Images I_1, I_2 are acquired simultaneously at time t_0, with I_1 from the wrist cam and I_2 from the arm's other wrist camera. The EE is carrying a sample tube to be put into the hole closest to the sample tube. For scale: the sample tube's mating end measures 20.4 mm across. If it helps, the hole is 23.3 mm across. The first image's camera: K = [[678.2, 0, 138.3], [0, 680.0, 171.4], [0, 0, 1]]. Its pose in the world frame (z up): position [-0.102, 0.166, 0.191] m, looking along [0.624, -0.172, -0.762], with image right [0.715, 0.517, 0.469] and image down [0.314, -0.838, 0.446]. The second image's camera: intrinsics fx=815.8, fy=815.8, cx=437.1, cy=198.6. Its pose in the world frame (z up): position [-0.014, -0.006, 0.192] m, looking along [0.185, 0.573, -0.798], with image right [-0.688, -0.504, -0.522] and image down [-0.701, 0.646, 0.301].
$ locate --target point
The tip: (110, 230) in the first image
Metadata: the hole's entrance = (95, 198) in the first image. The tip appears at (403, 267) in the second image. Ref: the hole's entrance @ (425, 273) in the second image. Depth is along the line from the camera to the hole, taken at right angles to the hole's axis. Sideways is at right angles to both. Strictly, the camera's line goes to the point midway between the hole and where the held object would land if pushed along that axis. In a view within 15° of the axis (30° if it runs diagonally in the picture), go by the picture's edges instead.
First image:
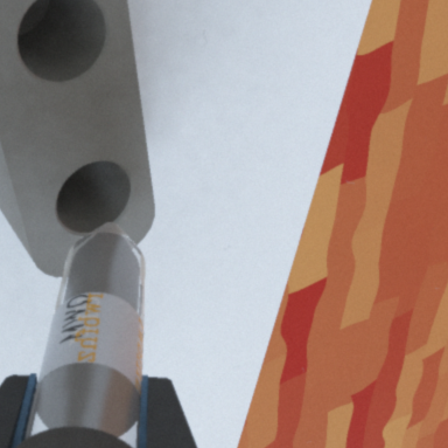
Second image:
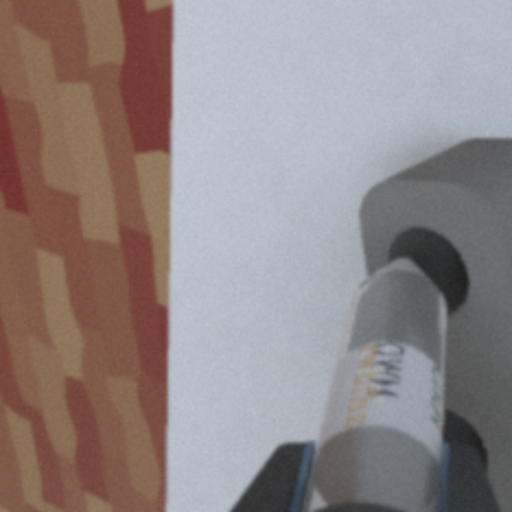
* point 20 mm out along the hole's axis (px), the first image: (127, 235)
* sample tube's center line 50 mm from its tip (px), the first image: (94, 350)
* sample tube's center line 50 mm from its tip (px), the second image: (384, 411)
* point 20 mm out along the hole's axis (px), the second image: (377, 307)
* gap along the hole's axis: 9 mm
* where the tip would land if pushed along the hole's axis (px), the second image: (424, 253)
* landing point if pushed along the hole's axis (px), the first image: (97, 214)

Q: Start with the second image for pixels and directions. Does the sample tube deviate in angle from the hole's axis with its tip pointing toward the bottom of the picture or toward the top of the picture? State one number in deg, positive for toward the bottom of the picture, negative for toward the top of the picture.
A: -23

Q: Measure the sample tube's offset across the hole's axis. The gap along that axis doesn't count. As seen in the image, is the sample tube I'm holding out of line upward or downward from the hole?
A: upward

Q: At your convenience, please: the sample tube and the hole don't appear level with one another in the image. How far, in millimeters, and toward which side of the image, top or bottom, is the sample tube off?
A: Toward the top, 4 mm

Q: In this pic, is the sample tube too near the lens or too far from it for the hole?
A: Too near

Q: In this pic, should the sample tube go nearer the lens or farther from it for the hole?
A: Farther

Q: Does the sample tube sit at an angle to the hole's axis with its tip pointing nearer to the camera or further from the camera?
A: further

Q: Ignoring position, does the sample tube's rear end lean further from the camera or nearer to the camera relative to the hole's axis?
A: nearer
